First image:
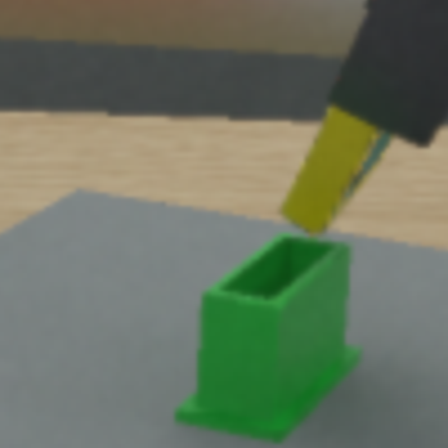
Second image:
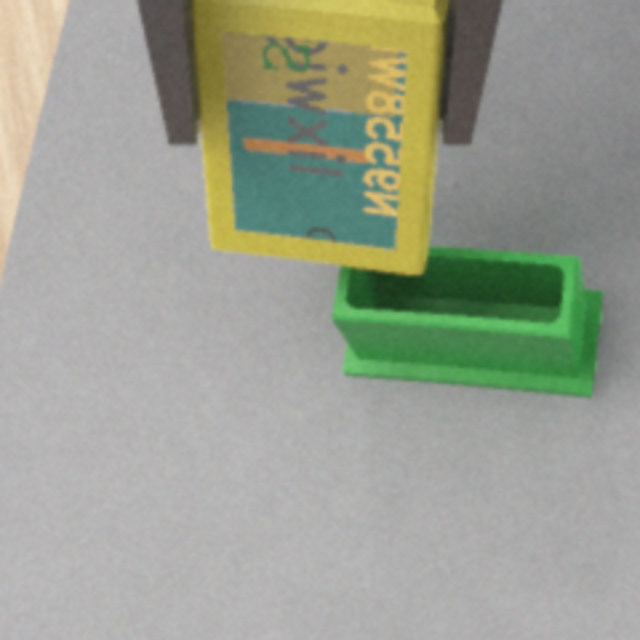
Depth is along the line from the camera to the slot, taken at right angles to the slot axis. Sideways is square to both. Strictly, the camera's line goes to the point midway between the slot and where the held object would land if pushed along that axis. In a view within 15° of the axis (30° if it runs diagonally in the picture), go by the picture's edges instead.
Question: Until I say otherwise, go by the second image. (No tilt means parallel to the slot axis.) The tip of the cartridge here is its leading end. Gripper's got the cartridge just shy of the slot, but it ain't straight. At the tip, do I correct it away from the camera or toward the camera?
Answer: Away

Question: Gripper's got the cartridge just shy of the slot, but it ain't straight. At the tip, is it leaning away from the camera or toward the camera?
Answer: Toward

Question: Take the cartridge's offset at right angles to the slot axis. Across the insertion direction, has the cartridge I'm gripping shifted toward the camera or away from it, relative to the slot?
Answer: It has shifted away from the camera.

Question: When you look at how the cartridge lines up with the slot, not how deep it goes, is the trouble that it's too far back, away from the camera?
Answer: Yes

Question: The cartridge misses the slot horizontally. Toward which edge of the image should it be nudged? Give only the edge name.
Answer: right

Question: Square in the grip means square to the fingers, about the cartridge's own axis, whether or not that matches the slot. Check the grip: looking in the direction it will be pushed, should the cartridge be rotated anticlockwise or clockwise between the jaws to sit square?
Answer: It should be rotated anticlockwise between the jaws.

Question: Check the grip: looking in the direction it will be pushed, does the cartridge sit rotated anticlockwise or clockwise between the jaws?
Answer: It sits rotated clockwise between the jaws.

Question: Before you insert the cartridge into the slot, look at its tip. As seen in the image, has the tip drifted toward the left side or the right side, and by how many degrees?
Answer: The left side, 21 degrees

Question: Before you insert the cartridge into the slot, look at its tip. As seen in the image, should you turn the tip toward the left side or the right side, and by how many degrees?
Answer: The right side, 21 degrees
